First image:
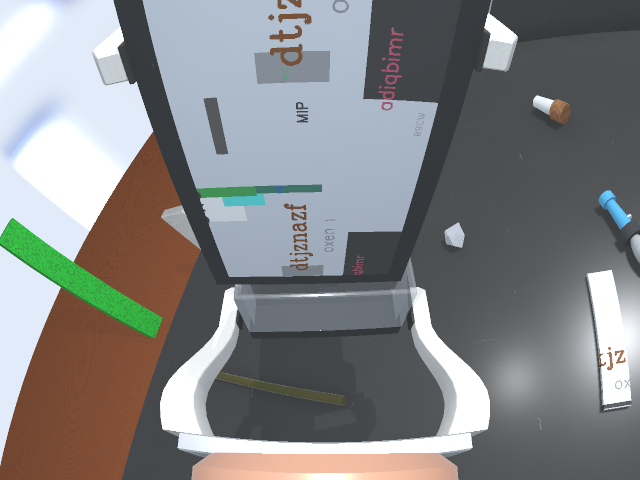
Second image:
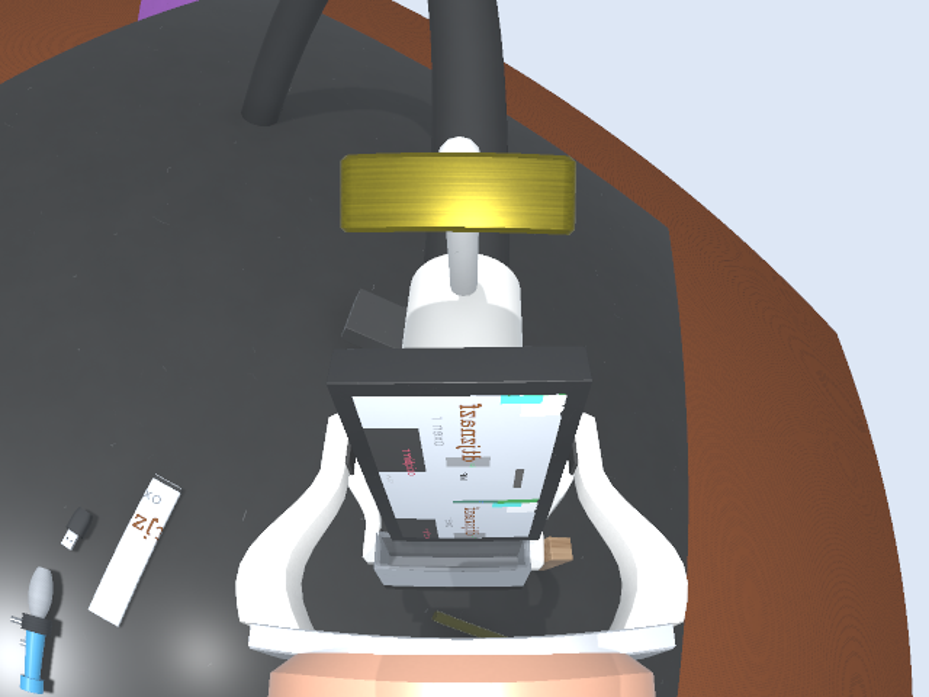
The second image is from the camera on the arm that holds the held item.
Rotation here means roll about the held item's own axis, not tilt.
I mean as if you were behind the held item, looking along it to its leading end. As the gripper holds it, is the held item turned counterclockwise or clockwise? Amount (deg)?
0 degrees
